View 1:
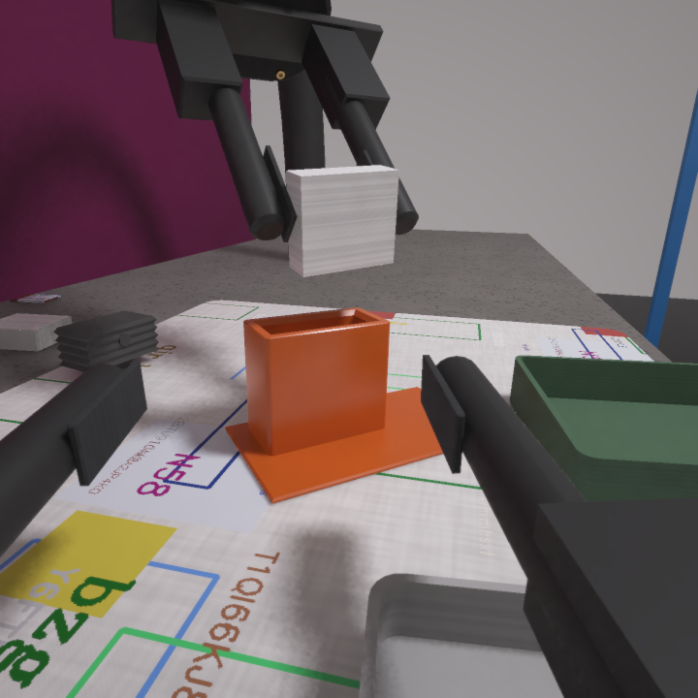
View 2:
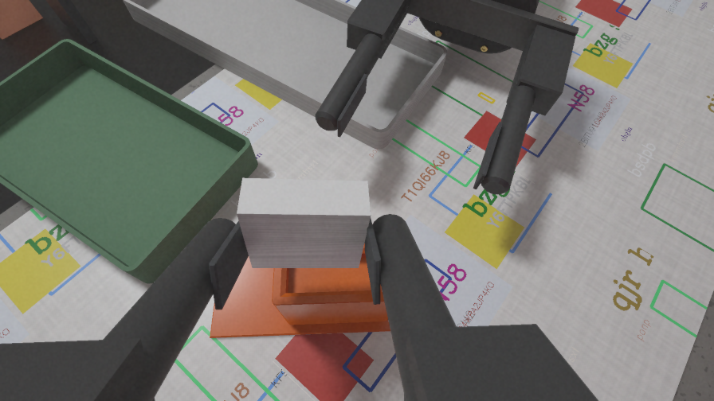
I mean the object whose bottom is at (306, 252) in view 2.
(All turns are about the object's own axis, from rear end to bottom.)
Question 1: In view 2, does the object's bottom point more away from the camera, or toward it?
Away
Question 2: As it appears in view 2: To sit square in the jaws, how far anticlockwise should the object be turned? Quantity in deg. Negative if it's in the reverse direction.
0
